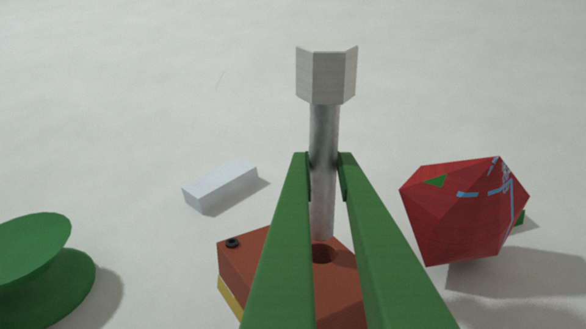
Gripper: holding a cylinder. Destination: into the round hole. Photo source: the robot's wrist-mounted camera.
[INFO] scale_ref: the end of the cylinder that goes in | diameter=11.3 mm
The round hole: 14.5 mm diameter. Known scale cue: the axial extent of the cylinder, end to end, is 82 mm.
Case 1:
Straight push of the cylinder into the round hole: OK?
Yes. It's lined up and straight, so slide it straight in.
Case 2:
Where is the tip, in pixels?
[320, 236]
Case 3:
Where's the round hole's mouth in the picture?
[320, 252]
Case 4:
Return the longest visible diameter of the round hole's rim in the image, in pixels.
33
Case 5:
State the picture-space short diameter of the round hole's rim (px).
20
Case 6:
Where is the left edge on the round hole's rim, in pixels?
[304, 252]
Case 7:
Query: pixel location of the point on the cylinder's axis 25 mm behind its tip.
[322, 186]
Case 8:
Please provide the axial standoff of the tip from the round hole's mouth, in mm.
9.0
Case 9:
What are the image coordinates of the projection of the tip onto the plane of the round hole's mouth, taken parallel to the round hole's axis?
[319, 252]
